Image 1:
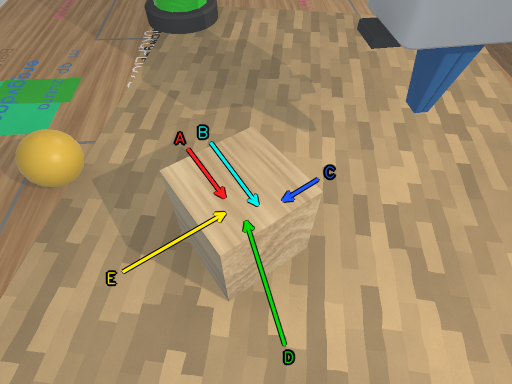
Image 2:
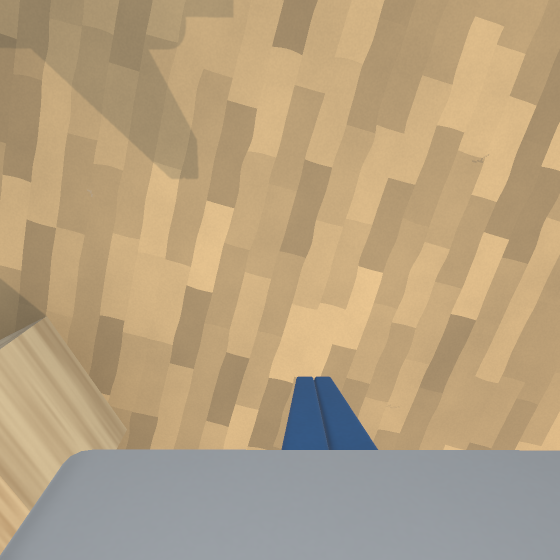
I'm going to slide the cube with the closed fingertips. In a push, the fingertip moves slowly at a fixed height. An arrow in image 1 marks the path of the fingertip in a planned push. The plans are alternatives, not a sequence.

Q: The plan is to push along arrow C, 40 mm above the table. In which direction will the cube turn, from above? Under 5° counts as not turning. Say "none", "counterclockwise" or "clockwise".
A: clockwise

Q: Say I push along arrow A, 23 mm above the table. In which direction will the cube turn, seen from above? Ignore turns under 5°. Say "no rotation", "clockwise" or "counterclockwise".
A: no rotation
